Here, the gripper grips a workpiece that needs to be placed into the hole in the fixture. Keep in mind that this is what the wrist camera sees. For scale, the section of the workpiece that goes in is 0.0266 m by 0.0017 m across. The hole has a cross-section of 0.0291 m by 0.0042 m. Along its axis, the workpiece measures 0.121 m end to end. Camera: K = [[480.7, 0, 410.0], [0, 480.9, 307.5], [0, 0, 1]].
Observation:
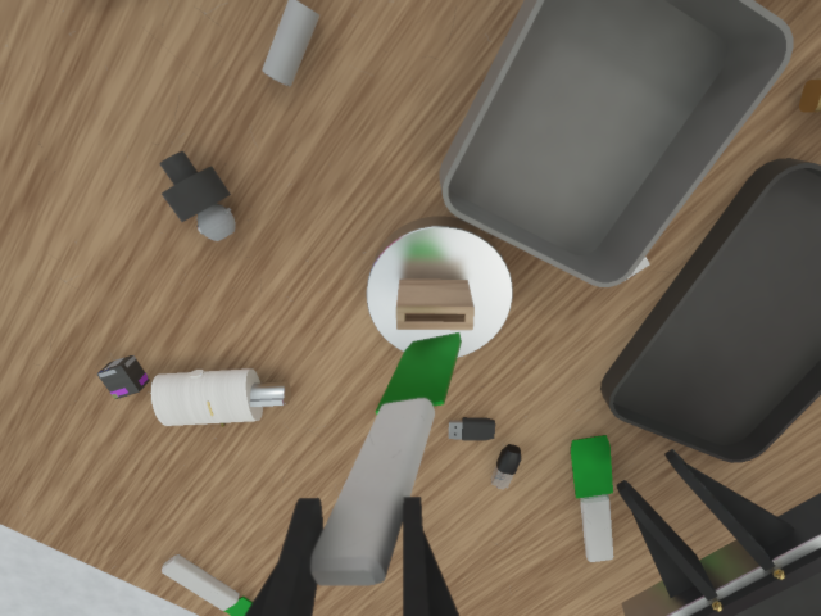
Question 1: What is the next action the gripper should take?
Tilt the workpiece's rear end 12° to the right, pivoting on its leading end. Twist it 19° clockwise, as seen from its rear end. Move the workpiece 3 mm toward the viewer. Then push it straight in.

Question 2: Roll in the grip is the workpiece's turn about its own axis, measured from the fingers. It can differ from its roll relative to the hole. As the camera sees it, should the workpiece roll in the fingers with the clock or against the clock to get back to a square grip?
with the clock

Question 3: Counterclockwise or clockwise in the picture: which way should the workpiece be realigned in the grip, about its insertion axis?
clockwise

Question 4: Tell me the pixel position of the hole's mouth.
(435, 318)

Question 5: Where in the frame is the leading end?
(436, 337)

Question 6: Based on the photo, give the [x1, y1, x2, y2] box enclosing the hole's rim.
[404, 314, 465, 322]

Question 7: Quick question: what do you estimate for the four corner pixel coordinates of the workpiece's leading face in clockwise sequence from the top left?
(413, 341), (459, 331), (459, 333), (413, 342)

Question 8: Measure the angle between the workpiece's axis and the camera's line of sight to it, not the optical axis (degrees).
31

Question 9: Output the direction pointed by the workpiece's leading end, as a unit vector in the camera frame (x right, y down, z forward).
[0.23, -0.42, 0.88]

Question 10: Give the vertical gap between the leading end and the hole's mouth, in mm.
14

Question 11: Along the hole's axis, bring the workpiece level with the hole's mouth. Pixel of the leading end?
(435, 323)
